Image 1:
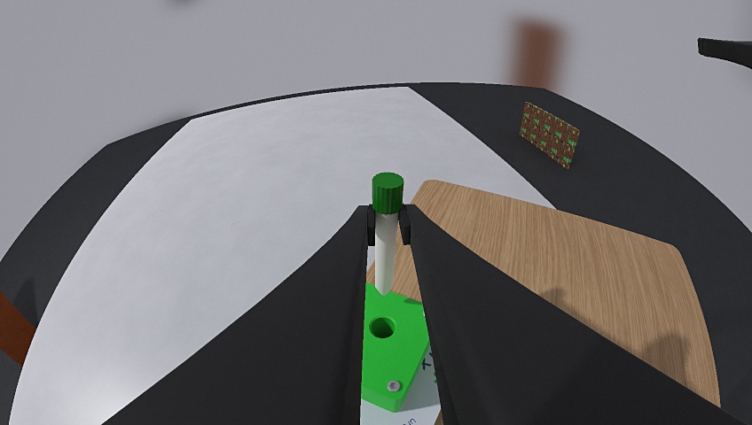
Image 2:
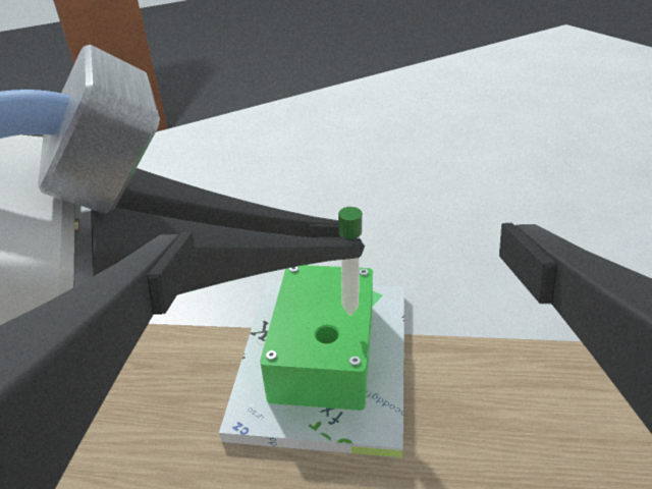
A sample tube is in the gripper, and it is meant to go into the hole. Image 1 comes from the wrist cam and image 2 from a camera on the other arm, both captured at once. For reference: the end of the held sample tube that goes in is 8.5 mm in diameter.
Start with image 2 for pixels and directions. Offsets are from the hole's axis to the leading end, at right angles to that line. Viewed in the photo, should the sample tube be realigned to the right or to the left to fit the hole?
Left
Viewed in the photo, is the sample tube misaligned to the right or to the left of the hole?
Right
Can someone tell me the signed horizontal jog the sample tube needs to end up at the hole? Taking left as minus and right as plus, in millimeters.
-12 mm
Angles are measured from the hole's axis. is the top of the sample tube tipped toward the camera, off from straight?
yes
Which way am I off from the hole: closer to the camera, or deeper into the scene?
Deeper into the scene.
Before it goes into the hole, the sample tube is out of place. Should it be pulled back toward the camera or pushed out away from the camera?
Pulled back
